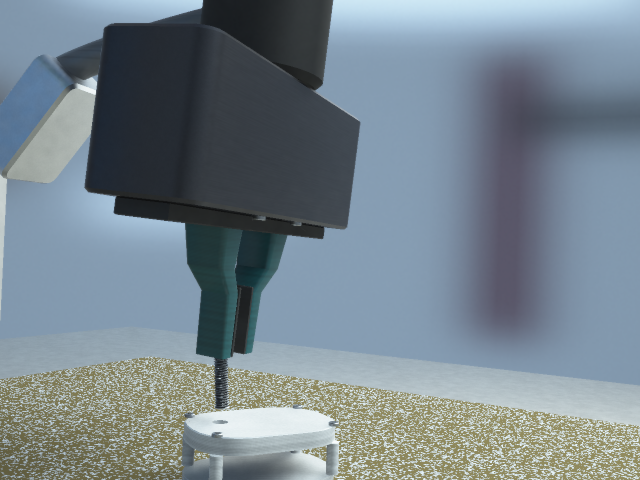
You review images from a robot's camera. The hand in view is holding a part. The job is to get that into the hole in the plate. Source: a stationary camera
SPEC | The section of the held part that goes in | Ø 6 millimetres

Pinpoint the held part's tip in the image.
(222, 408)
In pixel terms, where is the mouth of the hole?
(220, 422)
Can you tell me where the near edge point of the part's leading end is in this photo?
(222, 409)
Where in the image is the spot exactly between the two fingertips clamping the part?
(224, 352)
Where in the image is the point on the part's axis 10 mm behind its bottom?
(221, 383)
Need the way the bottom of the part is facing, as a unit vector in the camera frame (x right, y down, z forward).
[0.03, 1.00, -0.04]
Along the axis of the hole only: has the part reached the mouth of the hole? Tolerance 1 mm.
no
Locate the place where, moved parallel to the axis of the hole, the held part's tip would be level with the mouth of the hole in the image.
(221, 422)
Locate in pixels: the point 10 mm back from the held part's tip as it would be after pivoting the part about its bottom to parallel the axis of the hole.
(223, 383)
